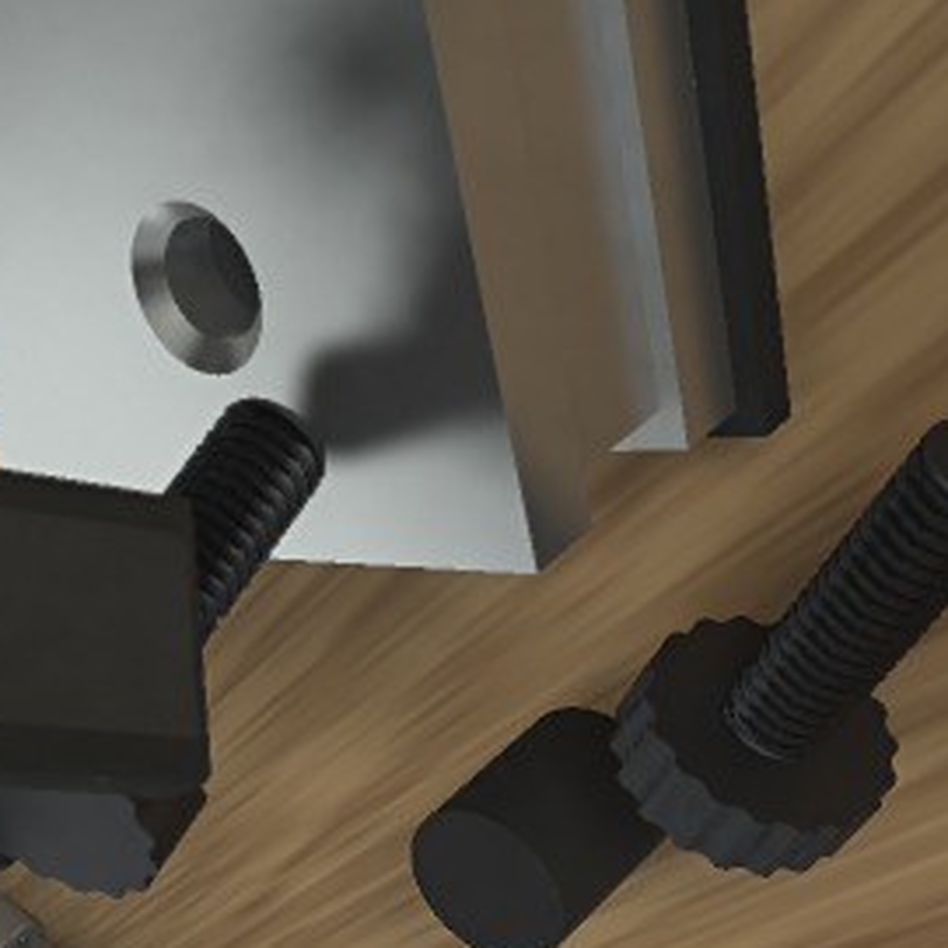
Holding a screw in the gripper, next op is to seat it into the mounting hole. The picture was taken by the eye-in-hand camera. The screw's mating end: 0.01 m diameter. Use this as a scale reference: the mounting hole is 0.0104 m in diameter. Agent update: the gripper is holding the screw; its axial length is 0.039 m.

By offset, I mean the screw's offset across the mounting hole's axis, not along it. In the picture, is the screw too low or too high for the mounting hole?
It's too low in the picture.
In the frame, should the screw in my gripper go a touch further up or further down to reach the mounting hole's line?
up
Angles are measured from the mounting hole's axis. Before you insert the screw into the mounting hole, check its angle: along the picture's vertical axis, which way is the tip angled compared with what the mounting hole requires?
Up
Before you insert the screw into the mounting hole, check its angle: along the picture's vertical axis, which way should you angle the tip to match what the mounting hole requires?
Down
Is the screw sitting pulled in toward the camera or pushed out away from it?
Pulled in toward the camera, 3.6 mm.
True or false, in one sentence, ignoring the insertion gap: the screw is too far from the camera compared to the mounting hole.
False, it is not too far from the camera.
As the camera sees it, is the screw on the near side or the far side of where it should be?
the near side
